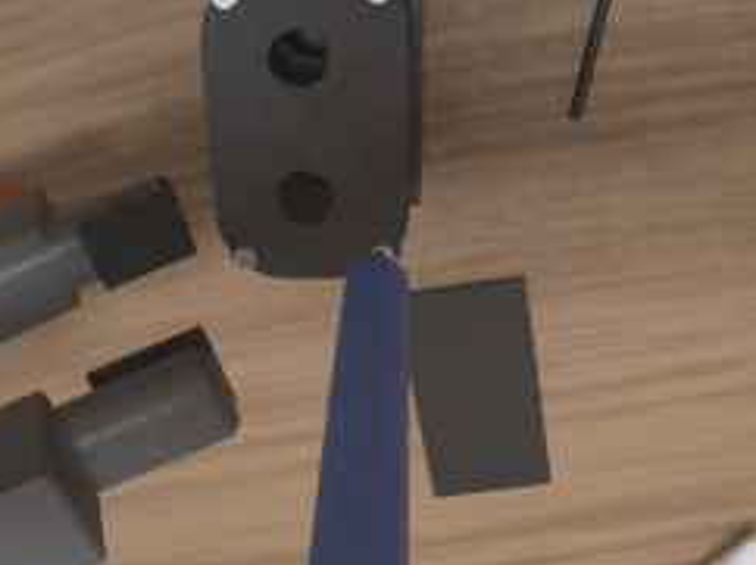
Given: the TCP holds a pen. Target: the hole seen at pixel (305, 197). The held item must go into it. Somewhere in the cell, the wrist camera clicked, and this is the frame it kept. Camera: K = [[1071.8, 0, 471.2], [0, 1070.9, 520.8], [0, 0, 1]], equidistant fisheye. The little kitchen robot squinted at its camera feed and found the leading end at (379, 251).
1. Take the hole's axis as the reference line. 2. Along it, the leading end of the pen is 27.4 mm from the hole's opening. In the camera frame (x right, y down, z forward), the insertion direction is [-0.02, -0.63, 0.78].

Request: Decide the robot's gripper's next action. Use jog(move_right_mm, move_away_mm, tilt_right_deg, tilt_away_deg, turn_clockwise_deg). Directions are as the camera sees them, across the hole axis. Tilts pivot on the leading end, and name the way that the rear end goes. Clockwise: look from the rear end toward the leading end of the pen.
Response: jog(-15.6, 4.3, -1, 3, 0)

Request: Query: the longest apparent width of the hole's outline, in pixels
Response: 59 px

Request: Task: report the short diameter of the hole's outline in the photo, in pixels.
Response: 54 px

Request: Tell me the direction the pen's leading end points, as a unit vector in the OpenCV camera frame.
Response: [-0.05, -0.59, 0.81]

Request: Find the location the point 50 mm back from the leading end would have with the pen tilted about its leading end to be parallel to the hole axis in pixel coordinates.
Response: (360, 405)

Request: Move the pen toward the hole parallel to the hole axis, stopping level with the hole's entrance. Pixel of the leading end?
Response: (387, 194)

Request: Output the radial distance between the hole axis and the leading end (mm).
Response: 16.2 mm

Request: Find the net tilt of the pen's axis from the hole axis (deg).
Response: 3.3°
